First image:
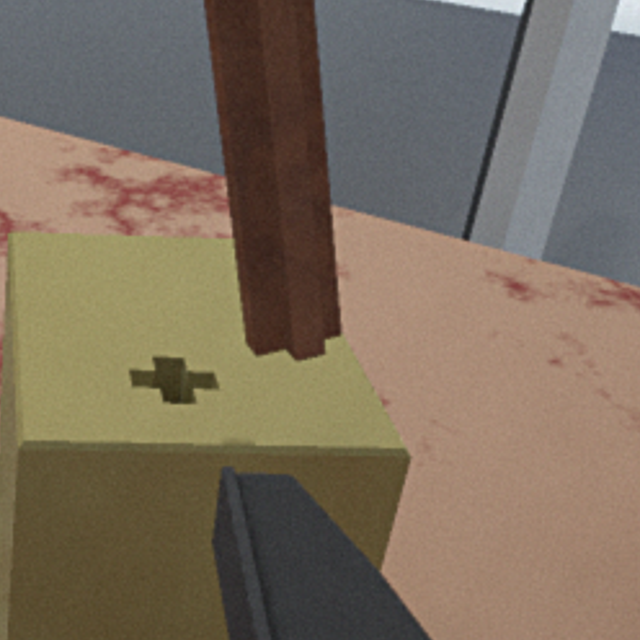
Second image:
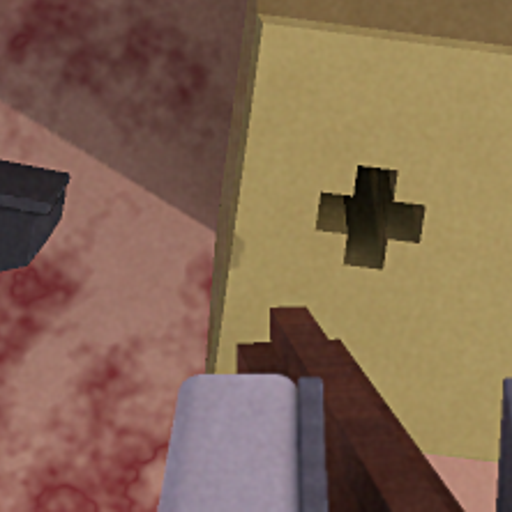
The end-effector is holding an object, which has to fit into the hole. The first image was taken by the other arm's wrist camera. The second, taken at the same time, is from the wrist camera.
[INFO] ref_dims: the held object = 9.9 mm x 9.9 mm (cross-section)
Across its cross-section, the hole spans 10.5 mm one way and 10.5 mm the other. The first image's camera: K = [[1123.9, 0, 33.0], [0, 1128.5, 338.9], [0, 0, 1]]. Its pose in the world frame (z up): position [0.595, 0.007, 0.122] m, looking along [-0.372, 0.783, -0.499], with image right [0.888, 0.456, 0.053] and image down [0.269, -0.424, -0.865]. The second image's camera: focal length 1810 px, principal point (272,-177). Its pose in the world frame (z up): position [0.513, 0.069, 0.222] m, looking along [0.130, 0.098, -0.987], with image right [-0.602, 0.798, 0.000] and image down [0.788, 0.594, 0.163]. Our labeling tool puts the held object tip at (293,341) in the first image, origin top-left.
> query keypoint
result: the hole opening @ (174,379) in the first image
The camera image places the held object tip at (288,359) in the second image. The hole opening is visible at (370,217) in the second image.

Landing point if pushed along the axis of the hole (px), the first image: (279,413)

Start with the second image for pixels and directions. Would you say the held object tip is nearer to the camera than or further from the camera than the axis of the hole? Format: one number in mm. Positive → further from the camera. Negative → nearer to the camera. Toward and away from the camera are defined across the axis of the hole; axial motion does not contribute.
10

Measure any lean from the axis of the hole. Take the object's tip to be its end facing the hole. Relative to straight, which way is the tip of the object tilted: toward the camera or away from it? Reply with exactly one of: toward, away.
away

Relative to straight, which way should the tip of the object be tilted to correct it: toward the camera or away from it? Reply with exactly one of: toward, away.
toward
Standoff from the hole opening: 10 mm
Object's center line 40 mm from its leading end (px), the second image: (360,486)
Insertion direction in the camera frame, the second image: [0.00, -0.16, 0.99]
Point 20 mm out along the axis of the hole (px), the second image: (382,303)
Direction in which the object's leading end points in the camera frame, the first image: [0.19, 0.89, 0.42]

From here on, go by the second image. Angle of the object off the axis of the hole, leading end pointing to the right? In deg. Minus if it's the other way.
-8.1

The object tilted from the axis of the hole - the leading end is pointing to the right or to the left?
Left
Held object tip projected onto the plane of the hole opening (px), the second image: (287,315)
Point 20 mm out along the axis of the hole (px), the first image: (194,226)

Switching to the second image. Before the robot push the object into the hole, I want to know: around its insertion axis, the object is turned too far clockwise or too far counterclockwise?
Too far counterclockwise

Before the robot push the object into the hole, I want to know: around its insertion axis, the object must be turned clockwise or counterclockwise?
Clockwise

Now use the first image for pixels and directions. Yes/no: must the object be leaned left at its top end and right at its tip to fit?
no

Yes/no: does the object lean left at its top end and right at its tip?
yes
